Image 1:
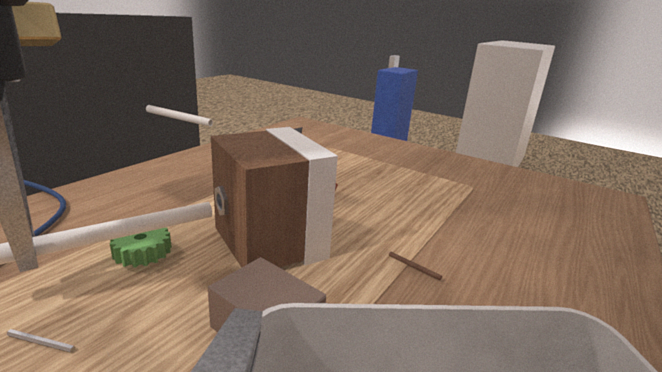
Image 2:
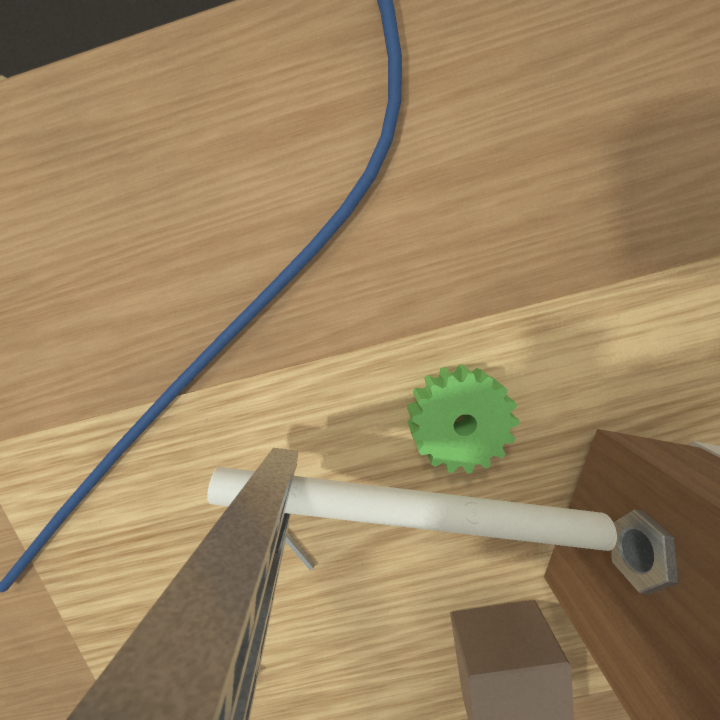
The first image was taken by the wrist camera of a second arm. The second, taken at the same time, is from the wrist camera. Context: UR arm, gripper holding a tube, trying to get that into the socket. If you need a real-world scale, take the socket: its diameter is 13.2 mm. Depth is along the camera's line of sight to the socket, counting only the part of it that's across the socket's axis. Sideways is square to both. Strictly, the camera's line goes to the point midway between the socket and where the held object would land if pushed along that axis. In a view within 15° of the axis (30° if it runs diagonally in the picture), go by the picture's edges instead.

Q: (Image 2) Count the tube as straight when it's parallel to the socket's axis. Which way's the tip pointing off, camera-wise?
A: Toward the camera.
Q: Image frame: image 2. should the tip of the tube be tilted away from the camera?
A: yes
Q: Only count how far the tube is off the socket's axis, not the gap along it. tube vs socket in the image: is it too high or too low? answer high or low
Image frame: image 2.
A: high
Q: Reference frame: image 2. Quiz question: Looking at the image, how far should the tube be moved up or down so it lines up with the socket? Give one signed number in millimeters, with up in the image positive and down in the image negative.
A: -4.2 mm
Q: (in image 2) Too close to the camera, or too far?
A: Too far.
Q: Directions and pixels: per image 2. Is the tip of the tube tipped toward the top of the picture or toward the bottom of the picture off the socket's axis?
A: Up
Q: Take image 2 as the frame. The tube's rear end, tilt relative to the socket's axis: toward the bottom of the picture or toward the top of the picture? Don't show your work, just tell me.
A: Down
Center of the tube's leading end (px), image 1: (209, 209)
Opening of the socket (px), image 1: (219, 201)
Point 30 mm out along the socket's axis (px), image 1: (179, 208)
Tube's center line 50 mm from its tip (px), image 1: (140, 224)
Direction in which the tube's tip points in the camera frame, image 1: [0.82, -0.18, 0.54]
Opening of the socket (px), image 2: (635, 549)
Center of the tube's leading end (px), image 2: (603, 531)
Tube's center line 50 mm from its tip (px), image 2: (466, 514)
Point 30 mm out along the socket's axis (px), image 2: (551, 535)
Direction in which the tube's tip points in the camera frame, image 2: [0.99, 0.13, 0.03]
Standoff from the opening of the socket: 7.5 mm
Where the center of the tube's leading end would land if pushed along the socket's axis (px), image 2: (623, 534)
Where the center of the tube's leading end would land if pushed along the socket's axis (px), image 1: (219, 207)
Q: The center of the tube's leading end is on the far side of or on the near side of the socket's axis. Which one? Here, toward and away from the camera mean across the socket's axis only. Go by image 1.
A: Far side
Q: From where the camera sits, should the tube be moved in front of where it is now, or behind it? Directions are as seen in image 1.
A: in front
